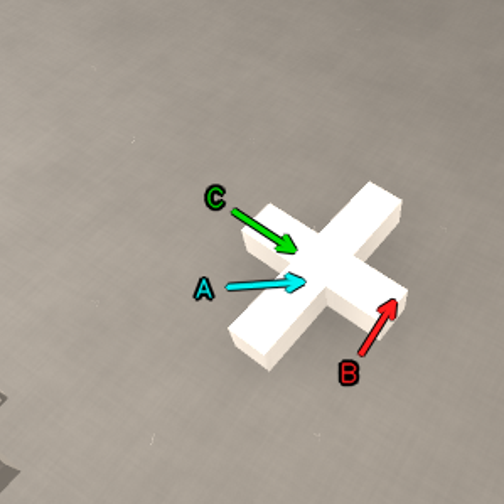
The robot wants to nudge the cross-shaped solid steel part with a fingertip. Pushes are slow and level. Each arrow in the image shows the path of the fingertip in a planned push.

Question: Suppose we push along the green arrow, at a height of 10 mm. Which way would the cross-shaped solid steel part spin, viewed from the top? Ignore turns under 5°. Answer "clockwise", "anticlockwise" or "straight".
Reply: straight
